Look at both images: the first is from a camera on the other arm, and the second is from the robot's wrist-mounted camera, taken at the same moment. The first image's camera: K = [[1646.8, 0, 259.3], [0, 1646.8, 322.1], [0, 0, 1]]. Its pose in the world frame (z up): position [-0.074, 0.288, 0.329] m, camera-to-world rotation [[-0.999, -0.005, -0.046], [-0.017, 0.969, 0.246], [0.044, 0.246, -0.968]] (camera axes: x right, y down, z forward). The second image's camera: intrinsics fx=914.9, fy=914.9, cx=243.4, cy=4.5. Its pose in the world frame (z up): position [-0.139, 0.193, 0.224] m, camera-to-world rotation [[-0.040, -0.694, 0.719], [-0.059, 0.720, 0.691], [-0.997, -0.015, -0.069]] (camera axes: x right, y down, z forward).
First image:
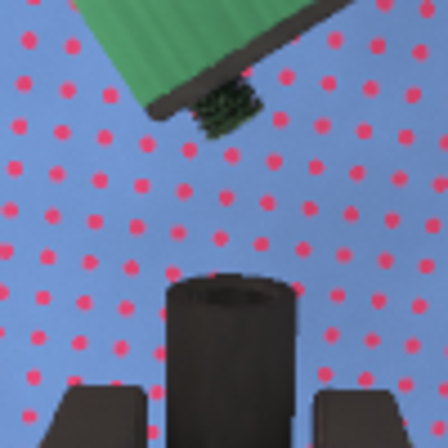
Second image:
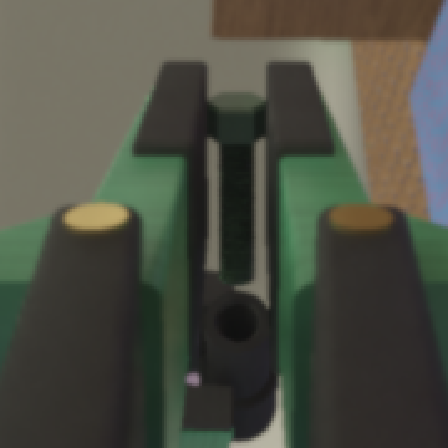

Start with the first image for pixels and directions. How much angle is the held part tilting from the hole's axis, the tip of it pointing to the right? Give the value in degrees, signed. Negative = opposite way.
32
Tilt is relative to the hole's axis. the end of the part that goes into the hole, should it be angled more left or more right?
left
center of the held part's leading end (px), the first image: (236, 123)
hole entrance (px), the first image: (231, 292)
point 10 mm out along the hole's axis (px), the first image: (233, 154)
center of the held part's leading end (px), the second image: (237, 277)
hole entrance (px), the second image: (238, 320)
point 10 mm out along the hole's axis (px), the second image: (237, 285)
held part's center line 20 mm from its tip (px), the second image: (236, 133)
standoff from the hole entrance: 12.1 mm
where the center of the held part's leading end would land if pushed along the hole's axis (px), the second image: (237, 321)
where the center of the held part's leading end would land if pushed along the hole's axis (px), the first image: (233, 292)
